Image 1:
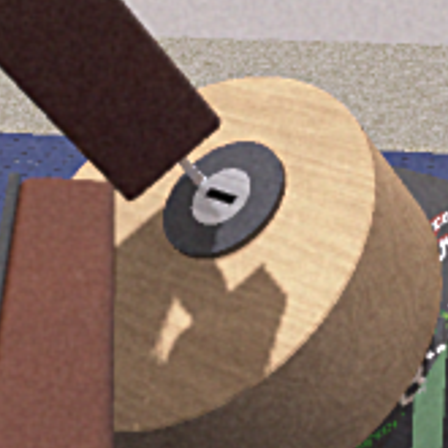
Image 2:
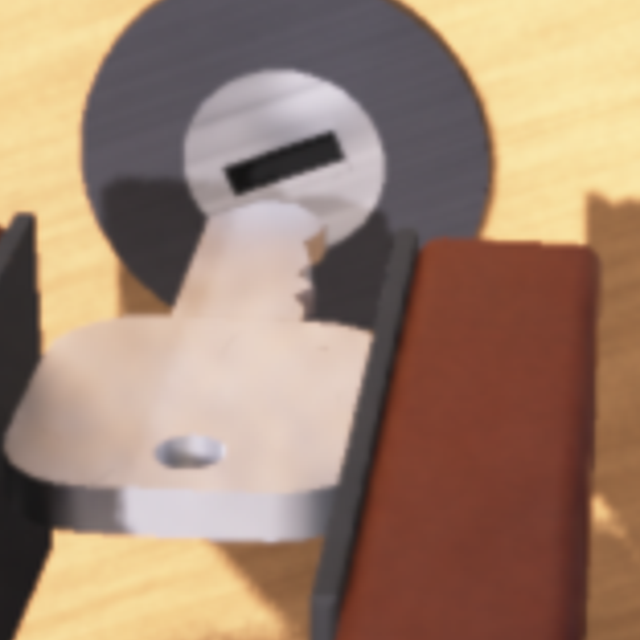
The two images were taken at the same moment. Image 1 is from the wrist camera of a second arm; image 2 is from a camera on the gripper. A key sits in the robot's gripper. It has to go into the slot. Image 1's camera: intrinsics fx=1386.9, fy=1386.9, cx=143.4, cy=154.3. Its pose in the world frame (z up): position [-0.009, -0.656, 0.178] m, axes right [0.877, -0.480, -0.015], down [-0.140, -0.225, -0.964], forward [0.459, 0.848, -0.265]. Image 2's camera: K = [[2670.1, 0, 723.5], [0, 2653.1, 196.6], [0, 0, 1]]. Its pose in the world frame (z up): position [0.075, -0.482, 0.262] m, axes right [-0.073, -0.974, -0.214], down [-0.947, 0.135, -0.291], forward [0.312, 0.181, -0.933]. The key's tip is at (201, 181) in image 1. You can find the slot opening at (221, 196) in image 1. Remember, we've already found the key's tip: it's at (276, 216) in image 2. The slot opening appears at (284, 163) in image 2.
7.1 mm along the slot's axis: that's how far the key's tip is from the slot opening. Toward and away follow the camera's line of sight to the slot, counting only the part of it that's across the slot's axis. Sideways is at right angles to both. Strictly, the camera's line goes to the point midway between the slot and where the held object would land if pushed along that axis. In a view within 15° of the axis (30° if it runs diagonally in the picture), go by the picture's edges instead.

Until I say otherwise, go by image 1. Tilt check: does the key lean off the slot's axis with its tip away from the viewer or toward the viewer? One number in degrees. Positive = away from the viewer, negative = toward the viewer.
0

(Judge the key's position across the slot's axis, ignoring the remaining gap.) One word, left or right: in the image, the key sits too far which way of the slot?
left

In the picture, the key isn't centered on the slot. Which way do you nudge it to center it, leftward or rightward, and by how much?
Rightward, 1.0 mm

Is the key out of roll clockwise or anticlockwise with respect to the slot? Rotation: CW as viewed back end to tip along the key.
clockwise

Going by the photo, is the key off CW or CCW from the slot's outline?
It's off 23° CW.
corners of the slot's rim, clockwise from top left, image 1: (210, 187), (238, 196), (231, 205), (204, 196)
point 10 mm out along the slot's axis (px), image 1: (196, 168)
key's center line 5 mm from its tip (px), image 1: (188, 167)
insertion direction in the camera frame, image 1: [0.53, 0.59, 0.61]
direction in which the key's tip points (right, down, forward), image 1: [0.54, 0.58, 0.61]
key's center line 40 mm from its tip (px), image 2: (178, 510)
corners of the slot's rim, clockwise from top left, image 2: (221, 167), (333, 129), (346, 159), (235, 196)
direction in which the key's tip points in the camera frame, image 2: [-0.02, -0.40, 0.91]
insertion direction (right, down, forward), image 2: [-0.02, -0.40, 0.92]
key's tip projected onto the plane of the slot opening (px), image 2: (290, 176)
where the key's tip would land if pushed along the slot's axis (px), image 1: (218, 200)
